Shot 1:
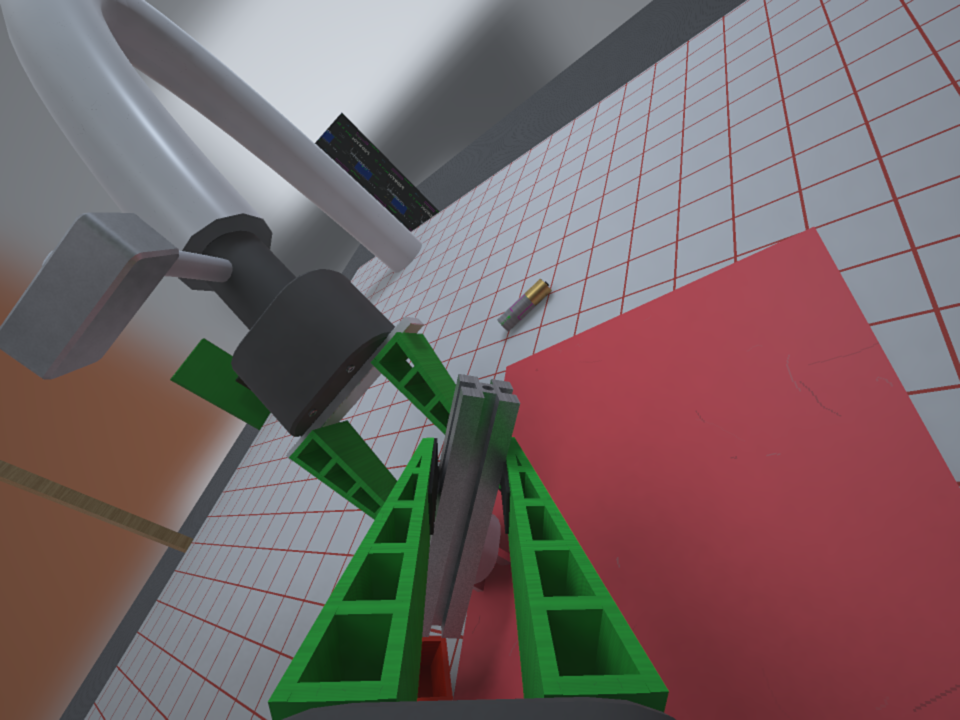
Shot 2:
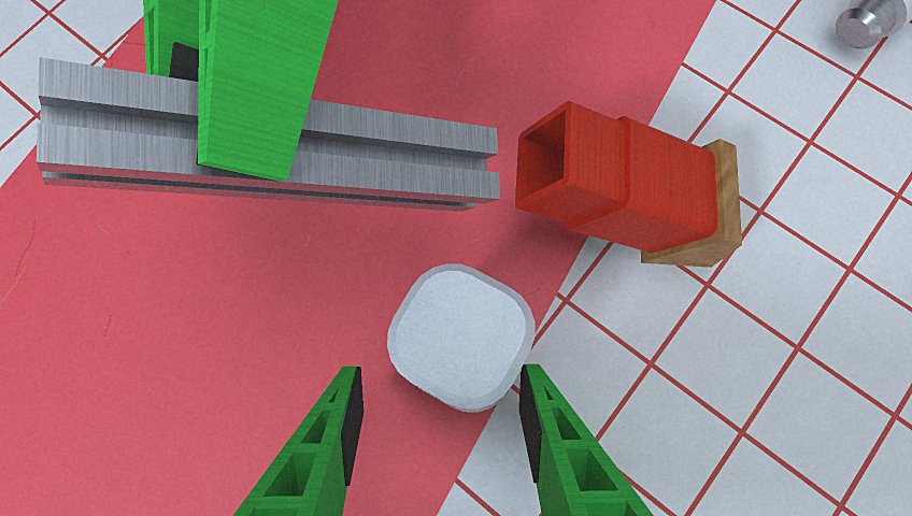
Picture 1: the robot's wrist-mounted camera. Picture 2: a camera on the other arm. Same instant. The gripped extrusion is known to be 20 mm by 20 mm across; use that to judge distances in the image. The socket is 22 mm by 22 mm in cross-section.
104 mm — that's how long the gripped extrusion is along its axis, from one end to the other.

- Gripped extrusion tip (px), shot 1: (434, 616)
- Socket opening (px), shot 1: (418, 668)
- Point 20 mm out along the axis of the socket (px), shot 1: (429, 640)
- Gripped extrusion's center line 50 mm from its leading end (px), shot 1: (458, 515)
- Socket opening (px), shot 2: (541, 156)
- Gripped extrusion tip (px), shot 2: (478, 171)
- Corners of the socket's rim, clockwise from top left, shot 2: (522, 138), (565, 109), (563, 177), (519, 200)
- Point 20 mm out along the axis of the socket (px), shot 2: (486, 137)
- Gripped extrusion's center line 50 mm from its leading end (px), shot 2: (309, 153)
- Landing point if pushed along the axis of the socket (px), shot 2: (534, 189)
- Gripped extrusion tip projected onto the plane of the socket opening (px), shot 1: (423, 644)

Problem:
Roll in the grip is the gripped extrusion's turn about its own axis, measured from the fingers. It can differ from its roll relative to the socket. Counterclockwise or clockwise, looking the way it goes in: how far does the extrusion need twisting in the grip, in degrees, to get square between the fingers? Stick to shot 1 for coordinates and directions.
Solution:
clockwise, 5.6 degrees

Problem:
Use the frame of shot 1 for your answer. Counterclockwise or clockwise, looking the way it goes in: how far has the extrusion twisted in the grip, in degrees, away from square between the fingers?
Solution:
counterclockwise, 5.6 degrees

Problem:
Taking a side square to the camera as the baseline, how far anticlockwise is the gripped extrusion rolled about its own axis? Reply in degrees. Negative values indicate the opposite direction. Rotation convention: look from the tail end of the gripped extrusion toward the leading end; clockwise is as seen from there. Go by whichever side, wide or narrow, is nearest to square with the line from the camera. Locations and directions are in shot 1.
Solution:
+12.7

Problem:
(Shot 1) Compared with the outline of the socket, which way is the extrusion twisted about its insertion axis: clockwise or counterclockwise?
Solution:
It's twisted clockwise.

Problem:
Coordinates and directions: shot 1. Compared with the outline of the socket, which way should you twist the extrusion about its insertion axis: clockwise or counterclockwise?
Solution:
Twist it counterclockwise.

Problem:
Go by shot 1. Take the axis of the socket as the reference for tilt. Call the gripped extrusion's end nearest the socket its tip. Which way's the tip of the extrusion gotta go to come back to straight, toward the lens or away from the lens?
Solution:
Away

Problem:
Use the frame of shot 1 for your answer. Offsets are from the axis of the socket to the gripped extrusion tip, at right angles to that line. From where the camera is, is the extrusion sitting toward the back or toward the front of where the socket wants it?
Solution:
back

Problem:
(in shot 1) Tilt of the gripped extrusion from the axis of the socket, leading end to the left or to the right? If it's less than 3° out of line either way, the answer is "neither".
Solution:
Right

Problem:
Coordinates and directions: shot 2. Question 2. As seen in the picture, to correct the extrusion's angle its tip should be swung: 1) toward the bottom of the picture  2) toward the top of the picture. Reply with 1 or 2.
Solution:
1

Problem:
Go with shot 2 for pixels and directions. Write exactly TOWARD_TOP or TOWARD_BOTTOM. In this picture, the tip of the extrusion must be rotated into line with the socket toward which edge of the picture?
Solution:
TOWARD_BOTTOM
